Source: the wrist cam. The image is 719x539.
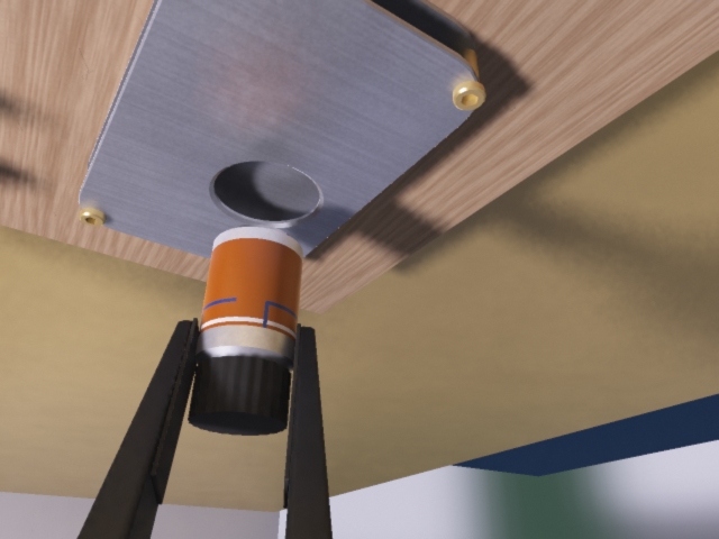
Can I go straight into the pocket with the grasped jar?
Yes. It's lined up and straight, so guide it straight in.
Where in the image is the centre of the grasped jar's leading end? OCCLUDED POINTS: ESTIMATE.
[259, 244]
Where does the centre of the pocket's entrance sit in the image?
[266, 197]
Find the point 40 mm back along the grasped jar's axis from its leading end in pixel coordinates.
[241, 396]
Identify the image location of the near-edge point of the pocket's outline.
[270, 164]
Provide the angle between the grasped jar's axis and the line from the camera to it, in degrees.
60°
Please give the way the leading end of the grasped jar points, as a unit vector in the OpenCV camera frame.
[0.02, -0.88, 0.48]
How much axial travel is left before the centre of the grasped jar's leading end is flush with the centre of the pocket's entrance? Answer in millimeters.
14.6 mm
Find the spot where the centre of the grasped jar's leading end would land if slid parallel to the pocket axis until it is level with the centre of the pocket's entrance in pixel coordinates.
[264, 197]
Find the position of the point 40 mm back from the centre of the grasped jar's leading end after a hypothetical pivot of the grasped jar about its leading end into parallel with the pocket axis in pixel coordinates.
[242, 396]
